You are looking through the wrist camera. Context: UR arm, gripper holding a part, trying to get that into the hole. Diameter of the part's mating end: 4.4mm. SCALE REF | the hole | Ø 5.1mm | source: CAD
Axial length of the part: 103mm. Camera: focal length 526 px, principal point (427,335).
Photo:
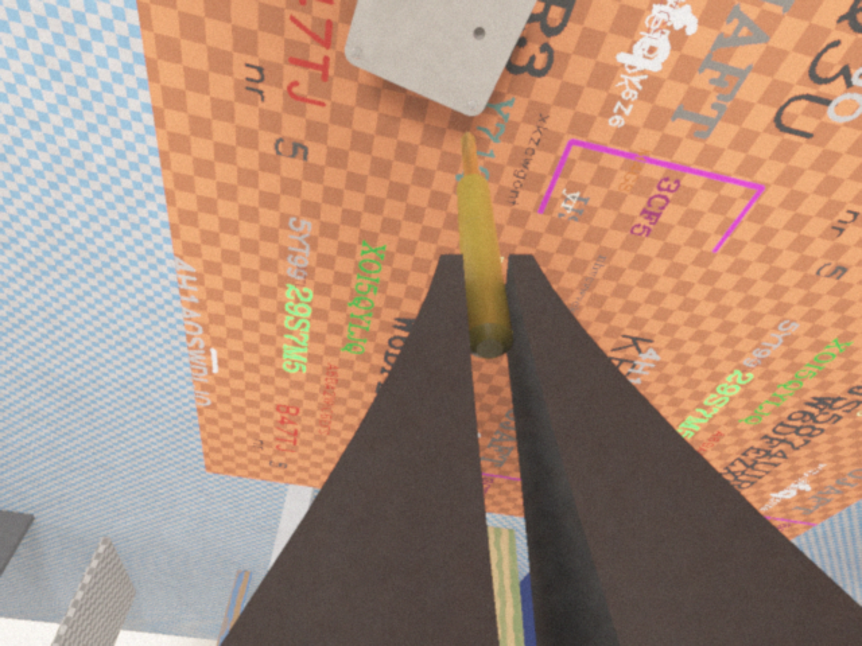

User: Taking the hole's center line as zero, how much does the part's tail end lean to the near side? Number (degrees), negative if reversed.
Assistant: 4.0
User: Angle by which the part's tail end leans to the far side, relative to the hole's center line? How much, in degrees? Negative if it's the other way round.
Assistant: -4.0
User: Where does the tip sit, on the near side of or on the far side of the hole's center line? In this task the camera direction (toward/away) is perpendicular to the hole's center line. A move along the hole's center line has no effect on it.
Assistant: far side
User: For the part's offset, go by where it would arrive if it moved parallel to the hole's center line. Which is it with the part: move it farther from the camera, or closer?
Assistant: Move it closer to the camera, 5 mm.
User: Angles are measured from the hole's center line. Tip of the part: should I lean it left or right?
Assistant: Right.
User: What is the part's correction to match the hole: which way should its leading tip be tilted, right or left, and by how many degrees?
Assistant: Right, 1.6 degrees
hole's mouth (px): (479,33)
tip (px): (467,132)
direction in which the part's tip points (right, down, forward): [0.02, -0.66, 0.75]
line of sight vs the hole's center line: 15.5°
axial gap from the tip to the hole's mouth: 82 mm
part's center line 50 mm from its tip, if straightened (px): (470,218)
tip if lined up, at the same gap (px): (487,113)
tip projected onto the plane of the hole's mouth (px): (464,49)
